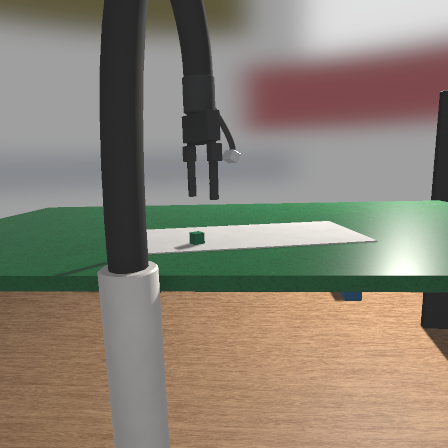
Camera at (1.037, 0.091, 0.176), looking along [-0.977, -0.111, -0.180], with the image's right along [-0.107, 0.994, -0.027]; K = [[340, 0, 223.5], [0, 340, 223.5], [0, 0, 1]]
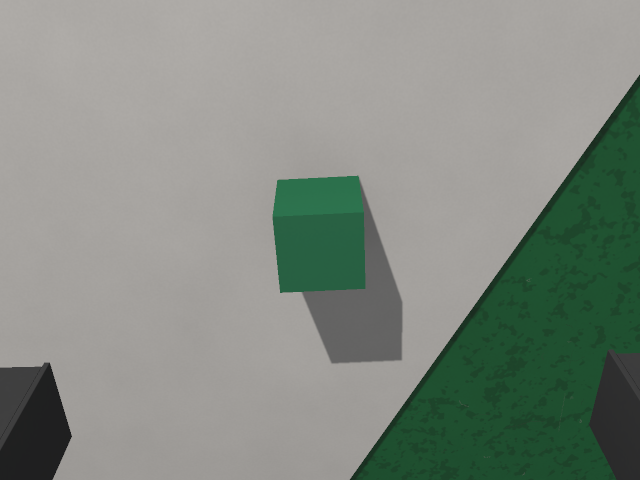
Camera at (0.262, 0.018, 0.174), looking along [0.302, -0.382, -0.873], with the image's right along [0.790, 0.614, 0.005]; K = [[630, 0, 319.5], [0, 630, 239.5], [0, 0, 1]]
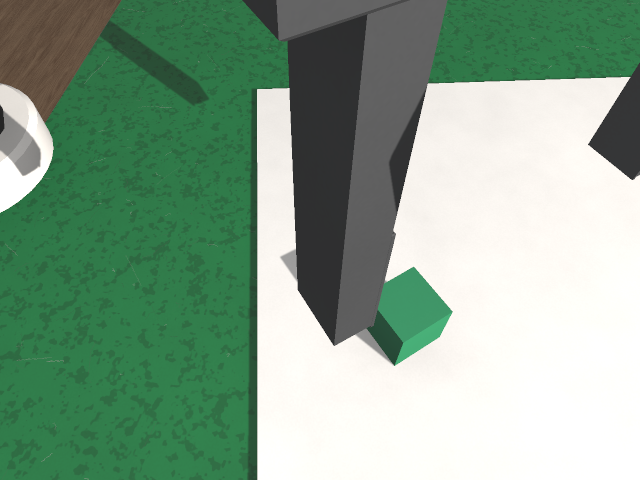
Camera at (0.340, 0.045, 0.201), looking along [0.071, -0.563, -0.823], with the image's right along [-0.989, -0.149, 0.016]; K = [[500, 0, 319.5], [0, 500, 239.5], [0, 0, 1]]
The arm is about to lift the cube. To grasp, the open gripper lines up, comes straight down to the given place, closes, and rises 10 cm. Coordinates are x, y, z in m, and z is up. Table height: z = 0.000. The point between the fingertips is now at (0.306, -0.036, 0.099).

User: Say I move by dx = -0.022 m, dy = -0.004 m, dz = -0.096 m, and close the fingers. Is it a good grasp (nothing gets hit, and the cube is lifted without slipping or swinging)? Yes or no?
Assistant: No

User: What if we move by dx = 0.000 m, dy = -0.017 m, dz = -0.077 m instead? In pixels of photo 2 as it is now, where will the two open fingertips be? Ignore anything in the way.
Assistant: (130, 240) and (439, 233)
